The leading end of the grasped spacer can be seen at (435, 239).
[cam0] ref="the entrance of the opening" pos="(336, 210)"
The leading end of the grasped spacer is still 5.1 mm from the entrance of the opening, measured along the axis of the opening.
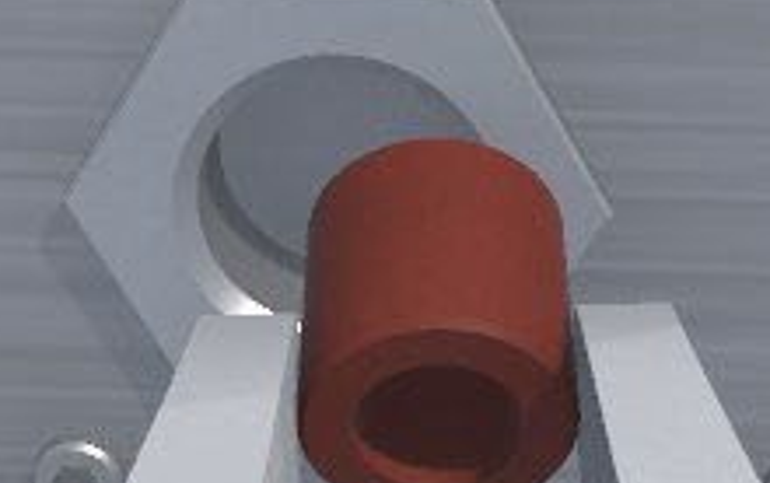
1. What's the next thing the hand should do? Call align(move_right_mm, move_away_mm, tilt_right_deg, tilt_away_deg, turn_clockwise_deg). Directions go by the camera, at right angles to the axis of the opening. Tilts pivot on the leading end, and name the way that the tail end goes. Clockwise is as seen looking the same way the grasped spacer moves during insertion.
align(-6.7, 1.2, -5, -17, 0)
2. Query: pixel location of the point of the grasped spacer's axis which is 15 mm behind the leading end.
(438, 406)
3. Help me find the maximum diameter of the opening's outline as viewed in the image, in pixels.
286 px
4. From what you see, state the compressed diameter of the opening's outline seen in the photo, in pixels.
262 px
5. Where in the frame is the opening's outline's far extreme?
(317, 337)
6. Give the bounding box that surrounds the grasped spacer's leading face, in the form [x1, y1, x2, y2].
[307, 138, 562, 332]
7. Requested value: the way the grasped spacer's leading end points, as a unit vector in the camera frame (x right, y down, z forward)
[-0.04, -0.57, 0.82]
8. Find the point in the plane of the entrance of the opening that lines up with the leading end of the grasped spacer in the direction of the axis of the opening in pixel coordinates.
(438, 208)
